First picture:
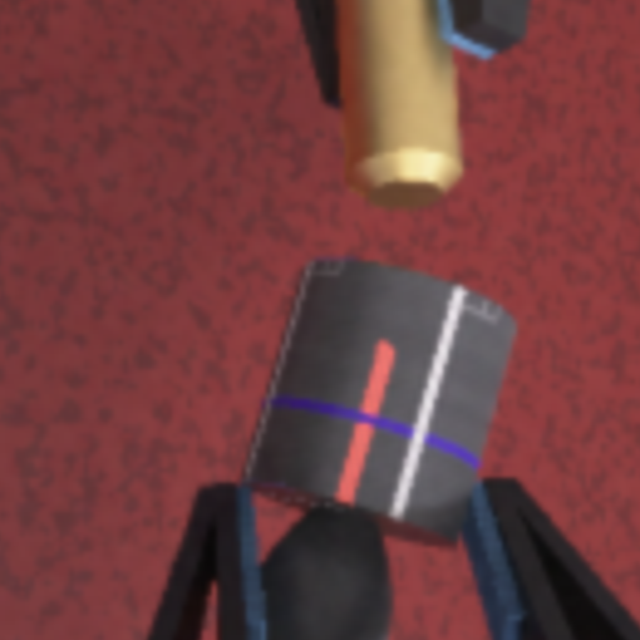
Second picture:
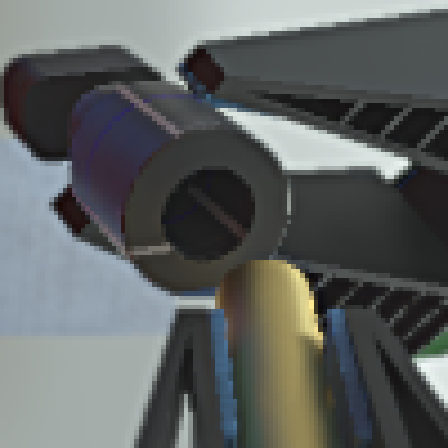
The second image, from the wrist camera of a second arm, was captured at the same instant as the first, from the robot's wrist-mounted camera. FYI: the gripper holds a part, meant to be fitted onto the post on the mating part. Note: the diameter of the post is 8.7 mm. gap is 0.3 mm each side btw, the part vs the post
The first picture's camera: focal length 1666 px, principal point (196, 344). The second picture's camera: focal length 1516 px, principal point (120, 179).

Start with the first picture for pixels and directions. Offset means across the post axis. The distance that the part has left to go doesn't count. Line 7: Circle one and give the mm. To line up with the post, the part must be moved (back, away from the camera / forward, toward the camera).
Forward, toward the camera, 7 mm

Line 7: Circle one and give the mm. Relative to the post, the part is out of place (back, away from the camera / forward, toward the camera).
Back, away from the camera, 7 mm

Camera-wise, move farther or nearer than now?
Nearer

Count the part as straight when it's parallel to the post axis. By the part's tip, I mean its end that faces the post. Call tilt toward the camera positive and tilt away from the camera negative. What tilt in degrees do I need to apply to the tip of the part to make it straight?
-6°

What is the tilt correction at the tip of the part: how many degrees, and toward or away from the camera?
6° away from the camera

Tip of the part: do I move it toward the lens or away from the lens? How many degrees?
Away from the lens, 6°

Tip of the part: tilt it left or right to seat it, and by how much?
Left by 19°
